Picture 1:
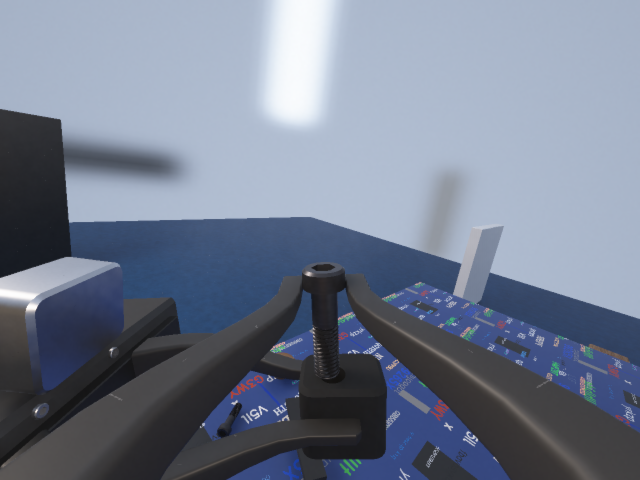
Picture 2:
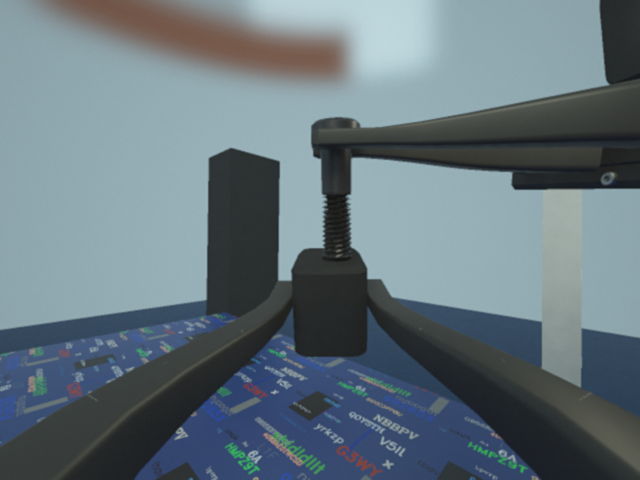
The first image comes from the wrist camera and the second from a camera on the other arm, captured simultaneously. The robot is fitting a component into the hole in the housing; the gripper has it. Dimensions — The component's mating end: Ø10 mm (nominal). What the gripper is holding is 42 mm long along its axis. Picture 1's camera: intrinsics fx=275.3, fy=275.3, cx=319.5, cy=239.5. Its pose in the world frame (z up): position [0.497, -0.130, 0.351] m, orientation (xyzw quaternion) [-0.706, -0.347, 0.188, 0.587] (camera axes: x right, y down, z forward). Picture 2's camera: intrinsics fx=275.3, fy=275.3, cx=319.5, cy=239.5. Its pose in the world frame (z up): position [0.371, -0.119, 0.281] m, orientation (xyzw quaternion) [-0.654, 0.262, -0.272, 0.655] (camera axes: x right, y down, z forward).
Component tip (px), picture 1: (326, 371)
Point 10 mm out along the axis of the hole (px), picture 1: (331, 351)
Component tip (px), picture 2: (337, 255)
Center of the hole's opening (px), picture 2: (336, 258)
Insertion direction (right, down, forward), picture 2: [0.02, 0.98, 0.17]
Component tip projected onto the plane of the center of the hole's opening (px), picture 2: (337, 259)
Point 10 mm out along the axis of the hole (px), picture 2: (336, 229)
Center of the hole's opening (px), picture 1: (332, 374)

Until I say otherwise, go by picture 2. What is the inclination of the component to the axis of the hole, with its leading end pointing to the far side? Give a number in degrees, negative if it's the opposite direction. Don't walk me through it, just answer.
0

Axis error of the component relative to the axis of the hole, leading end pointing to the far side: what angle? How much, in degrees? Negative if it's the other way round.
0
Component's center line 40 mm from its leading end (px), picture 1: (323, 273)

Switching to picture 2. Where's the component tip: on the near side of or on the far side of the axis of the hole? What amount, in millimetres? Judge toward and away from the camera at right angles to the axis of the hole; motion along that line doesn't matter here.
Near side, 2.1 mm

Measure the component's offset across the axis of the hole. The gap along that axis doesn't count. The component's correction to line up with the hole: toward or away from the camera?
Away
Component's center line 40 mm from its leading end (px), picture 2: (335, 131)
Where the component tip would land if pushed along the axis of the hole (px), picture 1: (327, 374)

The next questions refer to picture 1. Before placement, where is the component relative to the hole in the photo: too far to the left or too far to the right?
It's too far to the left.

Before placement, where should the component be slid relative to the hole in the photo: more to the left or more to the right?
It should be slid more to the right.
